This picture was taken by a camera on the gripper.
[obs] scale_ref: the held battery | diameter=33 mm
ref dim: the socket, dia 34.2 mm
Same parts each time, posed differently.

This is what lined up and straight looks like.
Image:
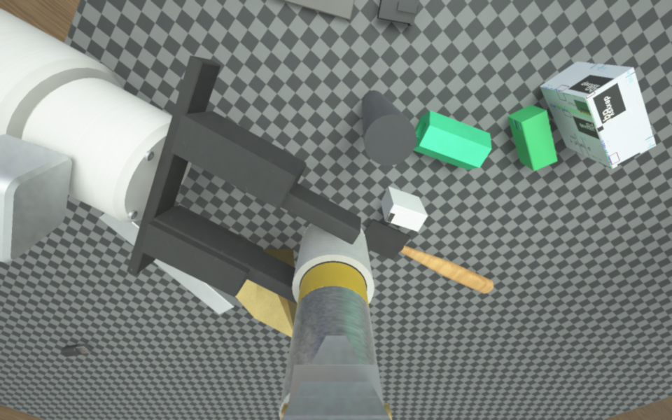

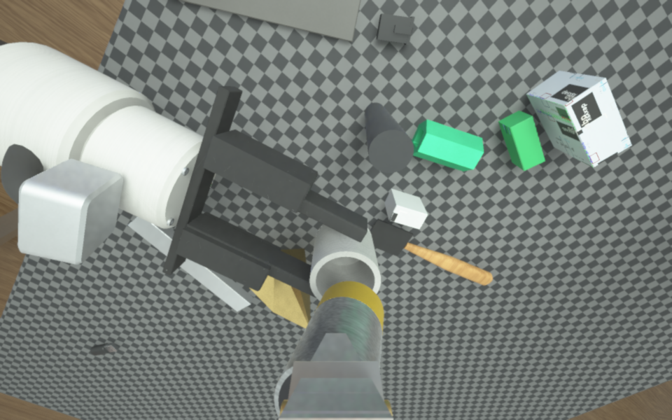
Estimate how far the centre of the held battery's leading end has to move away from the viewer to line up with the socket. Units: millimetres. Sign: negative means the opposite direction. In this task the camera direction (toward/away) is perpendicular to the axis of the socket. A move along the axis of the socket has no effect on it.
-1.8
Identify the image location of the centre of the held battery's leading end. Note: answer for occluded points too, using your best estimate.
(351, 311)

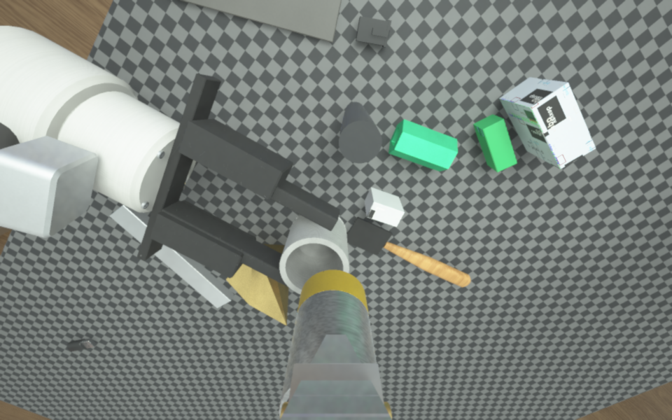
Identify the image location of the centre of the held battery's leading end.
(333, 298)

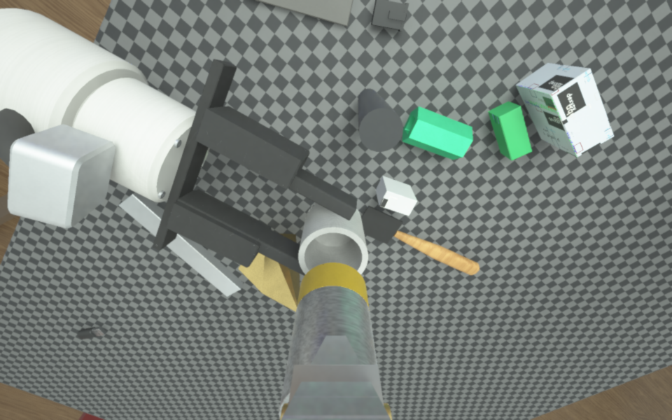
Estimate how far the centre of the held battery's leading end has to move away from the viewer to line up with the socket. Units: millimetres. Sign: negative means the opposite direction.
0.0
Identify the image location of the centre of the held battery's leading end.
(333, 289)

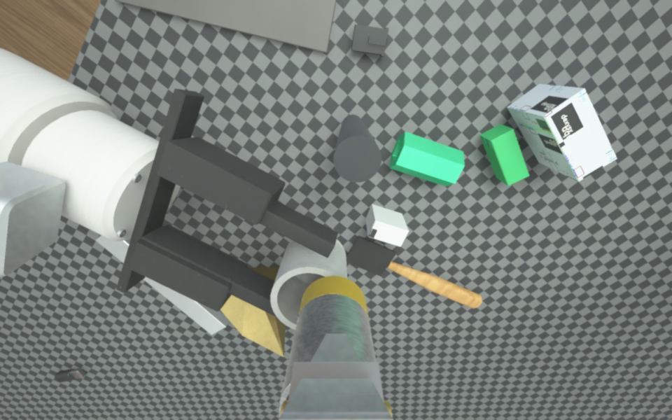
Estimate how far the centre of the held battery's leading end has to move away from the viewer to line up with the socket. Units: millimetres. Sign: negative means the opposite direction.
1.5
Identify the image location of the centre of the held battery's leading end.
(333, 304)

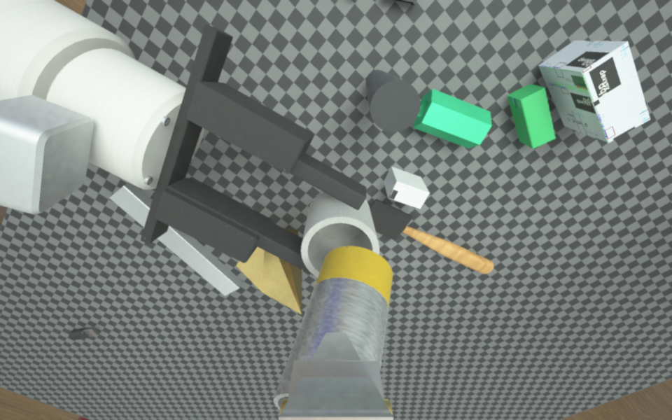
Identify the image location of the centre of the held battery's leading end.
(357, 270)

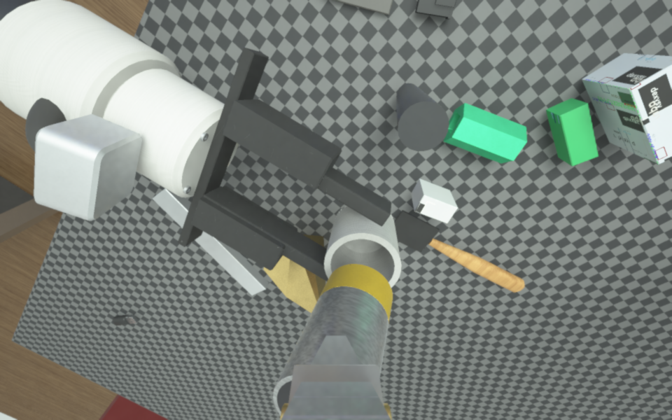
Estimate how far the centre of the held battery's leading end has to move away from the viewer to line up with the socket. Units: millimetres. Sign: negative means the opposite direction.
-4.8
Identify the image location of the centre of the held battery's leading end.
(359, 291)

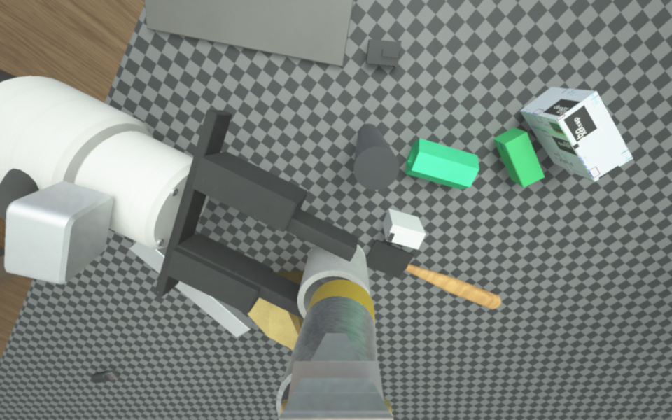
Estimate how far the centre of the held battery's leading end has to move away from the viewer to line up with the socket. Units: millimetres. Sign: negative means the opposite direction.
5.0
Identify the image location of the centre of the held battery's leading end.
(341, 309)
